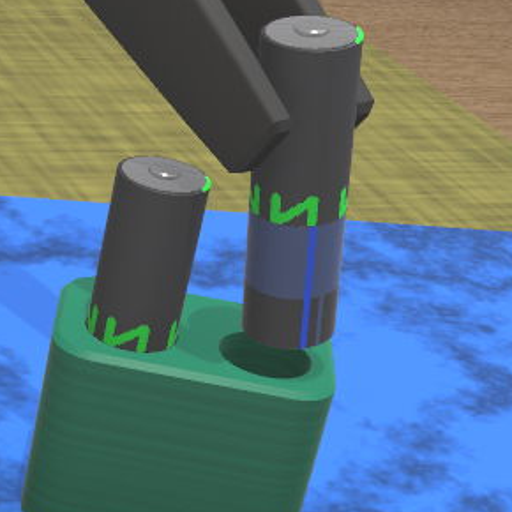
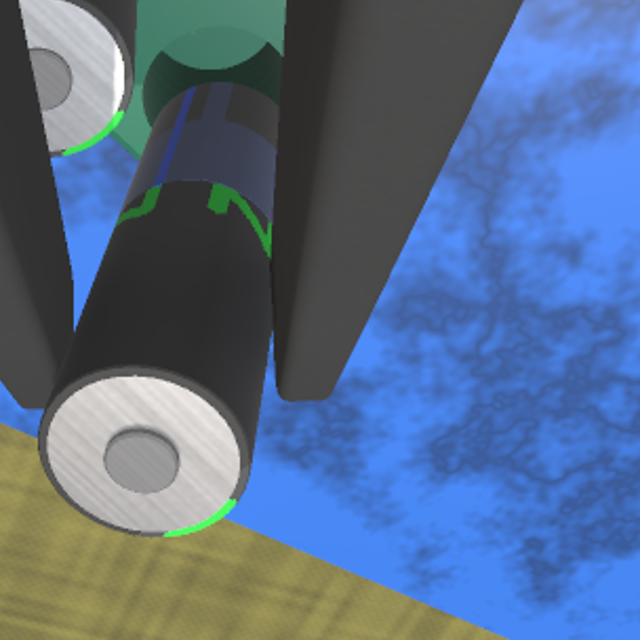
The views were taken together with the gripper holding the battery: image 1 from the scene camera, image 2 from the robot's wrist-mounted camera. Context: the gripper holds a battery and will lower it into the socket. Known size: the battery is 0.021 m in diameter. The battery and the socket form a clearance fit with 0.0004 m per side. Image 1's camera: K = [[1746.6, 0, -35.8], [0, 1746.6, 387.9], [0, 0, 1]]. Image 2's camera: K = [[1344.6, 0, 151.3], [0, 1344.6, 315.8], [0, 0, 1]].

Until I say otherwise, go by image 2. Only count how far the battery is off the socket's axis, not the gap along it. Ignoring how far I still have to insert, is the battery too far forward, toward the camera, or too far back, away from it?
It's too far back.
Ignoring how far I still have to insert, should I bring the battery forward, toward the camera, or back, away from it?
I should bring it forward.
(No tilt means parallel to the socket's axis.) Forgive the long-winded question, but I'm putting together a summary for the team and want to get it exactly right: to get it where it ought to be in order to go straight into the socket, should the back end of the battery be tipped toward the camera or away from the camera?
Away
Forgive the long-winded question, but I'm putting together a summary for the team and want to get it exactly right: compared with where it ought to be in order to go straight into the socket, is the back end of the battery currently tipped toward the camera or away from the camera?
Toward
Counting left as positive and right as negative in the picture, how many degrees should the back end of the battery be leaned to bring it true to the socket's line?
-8°
